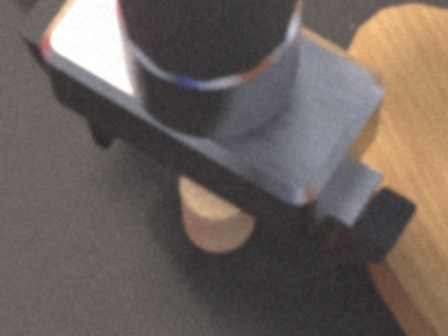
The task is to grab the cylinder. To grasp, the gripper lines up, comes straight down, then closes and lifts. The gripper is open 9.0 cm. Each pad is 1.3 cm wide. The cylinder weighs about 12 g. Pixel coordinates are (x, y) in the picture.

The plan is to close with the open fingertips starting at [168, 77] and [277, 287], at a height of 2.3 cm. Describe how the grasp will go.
It's held firmly, and lifts cleanly.
